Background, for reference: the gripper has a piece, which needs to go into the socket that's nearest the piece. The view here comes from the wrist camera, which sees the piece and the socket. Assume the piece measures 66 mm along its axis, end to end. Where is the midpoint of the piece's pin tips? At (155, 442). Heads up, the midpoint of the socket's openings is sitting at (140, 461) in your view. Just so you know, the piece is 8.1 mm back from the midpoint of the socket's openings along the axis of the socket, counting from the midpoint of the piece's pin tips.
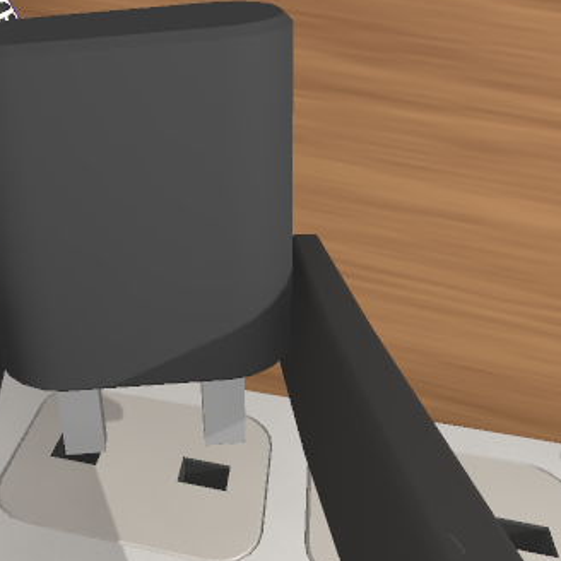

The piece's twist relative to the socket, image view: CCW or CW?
CCW
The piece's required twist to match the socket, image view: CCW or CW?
CW
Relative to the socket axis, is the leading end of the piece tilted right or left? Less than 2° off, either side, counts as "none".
Right
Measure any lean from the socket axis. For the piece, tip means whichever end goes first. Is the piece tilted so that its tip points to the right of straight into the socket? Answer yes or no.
yes
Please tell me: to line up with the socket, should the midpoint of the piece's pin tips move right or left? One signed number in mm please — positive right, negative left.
-2
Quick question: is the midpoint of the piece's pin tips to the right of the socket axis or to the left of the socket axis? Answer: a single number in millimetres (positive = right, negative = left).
2
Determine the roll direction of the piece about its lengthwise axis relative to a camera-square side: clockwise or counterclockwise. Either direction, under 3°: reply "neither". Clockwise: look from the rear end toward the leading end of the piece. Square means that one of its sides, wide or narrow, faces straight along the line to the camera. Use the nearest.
neither
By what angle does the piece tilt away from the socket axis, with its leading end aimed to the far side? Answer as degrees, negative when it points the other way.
0
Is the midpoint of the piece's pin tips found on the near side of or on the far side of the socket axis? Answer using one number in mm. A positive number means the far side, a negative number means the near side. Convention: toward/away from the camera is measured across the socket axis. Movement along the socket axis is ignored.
-4
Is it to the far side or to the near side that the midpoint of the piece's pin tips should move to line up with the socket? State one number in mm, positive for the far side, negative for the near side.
4
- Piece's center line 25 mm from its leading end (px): (143, 307)
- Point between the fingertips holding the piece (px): (141, 301)
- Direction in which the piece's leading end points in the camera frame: [0.08, 0.91, 0.40]
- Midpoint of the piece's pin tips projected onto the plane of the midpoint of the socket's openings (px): (154, 480)
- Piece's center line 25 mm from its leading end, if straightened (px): (161, 307)
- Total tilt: 6°
